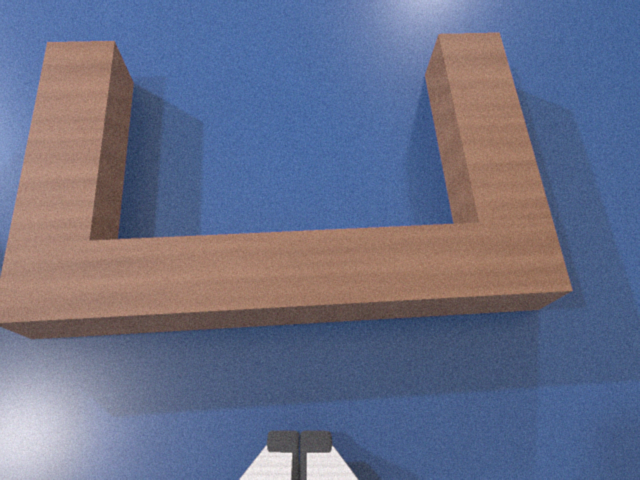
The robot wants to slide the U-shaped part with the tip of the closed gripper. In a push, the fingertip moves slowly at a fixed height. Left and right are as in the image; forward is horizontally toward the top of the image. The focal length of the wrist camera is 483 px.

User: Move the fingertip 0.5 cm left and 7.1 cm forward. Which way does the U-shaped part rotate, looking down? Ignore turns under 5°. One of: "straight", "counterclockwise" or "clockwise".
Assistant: straight
